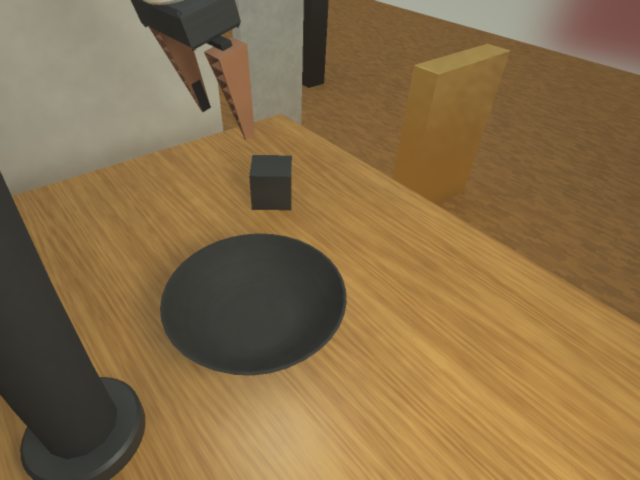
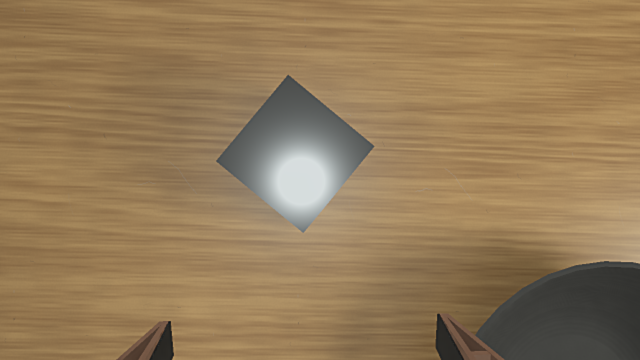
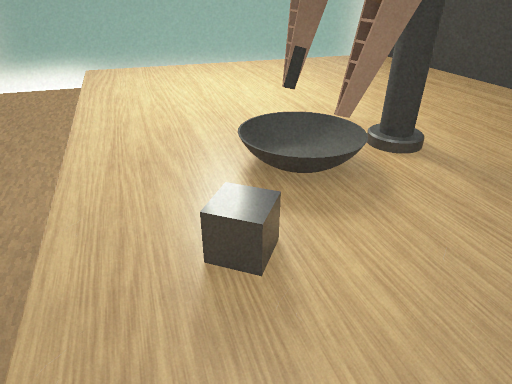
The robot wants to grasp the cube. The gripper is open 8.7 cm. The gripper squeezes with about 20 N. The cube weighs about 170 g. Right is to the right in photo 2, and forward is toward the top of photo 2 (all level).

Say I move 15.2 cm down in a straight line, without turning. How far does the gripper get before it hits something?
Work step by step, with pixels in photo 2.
Path of the gripper's tip: (305, 334) to (304, 263)
Height above the table: 14.3 cm to -1.0 cm
After 14.2 cm, a finger hits the table at (234, 276).
Answer: About 14.2 cm
